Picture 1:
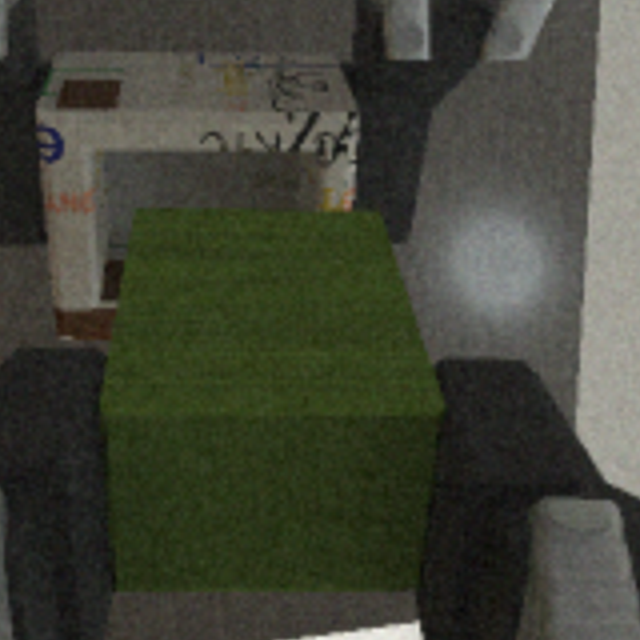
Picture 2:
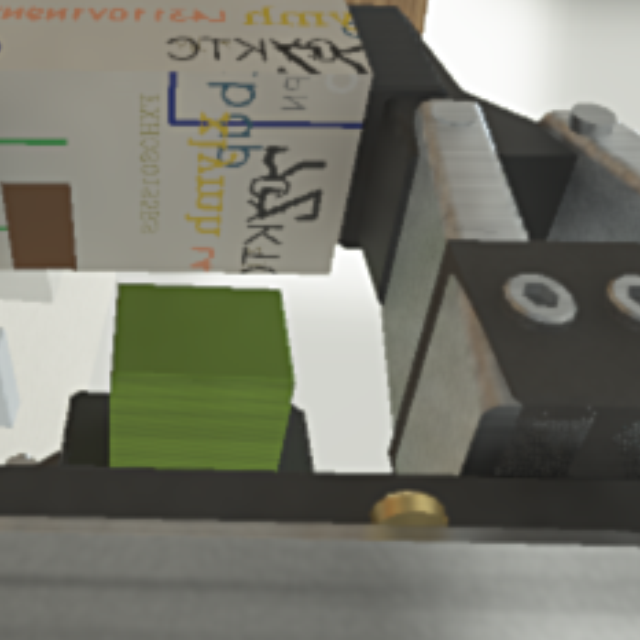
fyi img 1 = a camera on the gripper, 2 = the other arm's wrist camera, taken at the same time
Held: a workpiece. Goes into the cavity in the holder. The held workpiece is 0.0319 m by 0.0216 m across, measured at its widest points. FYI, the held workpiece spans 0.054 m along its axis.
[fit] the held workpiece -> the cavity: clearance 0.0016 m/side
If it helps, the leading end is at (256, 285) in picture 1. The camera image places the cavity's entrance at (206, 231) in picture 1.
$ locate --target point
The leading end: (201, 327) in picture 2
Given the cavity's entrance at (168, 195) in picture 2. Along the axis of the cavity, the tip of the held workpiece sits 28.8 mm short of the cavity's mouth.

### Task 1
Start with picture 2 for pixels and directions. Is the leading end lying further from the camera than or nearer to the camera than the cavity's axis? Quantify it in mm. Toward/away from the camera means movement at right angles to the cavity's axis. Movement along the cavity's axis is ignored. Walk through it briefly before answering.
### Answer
Picture 2: leading end at (201, 327), cavity at (168, 195)
Picture 1: leading end at (256, 285), cavity at (206, 231)
Let g be the gap along the axis, d the offset away from picture 2's camera, and s the offset to the right in picture 2
s ≈ 6.5 mm
In picture 2 it looks 23.8 mm out along the axis: 0.74 g - 0.67 d + 0.02 s = 23.8
In picture 1 it looks 7.3 mm out along the axis: 0.37 g + 0.93 d - 0.01 s = 7.3
Solving: g = 28.8 mm, d = -3.5 mm
Answer: 3.5 mm nearer

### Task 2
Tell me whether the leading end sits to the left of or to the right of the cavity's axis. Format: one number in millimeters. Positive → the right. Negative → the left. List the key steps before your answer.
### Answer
Leading end at (201, 327), cavity at (168, 195)
Gap along the axis ≈ 28.8 mm
Pushed straight in, it lands at (208, 211)
Its miss has a component of 40.3 px to the right
Scale that way ≈ 6.19 px/mm
Offset = 40.3 / 6.19 = 6.5 mm
Answer: 6.5

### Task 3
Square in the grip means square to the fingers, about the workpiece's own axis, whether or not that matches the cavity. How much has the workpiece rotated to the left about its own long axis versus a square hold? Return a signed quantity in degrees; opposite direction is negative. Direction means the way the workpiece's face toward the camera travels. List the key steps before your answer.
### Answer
Across its leading end, its midline runs from (117, 324) to (285, 330)
Square in the fingers, that would run from (117, 324) to (285, 330)
So it's rolled about 0°
Answer: 0

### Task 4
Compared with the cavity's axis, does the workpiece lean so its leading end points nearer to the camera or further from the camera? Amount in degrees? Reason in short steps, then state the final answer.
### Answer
Leading end at (201, 327)
30 mm back along its center line: (191, 423)
If it were straight, that would be at (195, 421)
The difference has a component of 2.9 px nearer to the camera
At about 4.42 px/mm, that's 2.9 / 4.42 = 0.7 mm
Its back end leans asin(0.7 / 30) = 1° that way, so its leading end points further from the camera
Answer: 1° further
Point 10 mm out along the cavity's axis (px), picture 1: (207, 256)
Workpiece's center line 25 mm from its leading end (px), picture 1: (261, 369)
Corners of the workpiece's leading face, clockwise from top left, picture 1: (140, 211), (373, 212), (362, 353), (146, 352)
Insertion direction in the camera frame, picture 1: [-0.05, -0.59, 0.81]
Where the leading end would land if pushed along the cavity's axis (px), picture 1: (246, 208)
